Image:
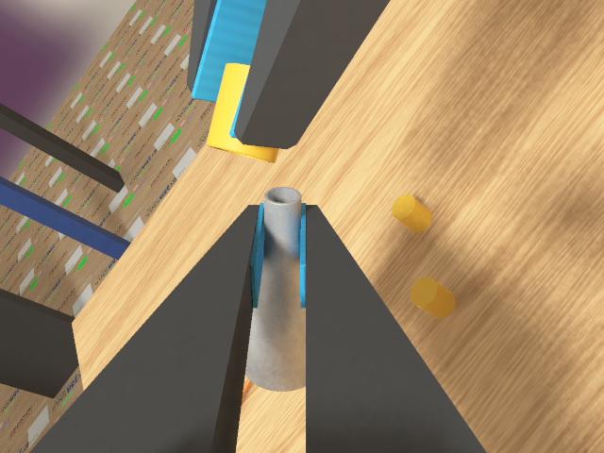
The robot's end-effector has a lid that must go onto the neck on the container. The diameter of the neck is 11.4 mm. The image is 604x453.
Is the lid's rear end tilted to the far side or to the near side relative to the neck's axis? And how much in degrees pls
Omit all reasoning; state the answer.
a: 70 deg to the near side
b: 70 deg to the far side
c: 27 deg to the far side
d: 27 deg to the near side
c
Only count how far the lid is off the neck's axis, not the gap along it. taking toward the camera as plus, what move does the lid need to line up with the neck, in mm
-31 mm
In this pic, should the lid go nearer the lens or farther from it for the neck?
Farther
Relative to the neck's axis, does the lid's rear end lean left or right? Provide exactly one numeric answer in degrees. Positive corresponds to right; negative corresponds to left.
15
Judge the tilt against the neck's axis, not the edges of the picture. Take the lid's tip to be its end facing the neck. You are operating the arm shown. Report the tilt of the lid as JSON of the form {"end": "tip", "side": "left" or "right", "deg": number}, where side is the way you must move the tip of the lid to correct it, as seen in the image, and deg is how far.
{"end": "tip", "side": "right", "deg": 15}
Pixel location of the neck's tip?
(282, 195)
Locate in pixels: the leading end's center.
(240, 154)
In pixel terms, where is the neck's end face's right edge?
(301, 194)
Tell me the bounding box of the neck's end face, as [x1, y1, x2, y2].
[263, 186, 301, 204]
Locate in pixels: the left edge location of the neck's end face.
(263, 195)
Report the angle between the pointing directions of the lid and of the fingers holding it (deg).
22 deg
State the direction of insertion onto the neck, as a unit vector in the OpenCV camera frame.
[-0.02, 0.86, 0.52]
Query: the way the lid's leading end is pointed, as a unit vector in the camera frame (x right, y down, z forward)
[-0.25, 0.97, 0.05]
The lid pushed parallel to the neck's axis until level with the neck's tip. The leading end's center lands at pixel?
(244, 254)
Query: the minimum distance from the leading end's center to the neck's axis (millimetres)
33 mm
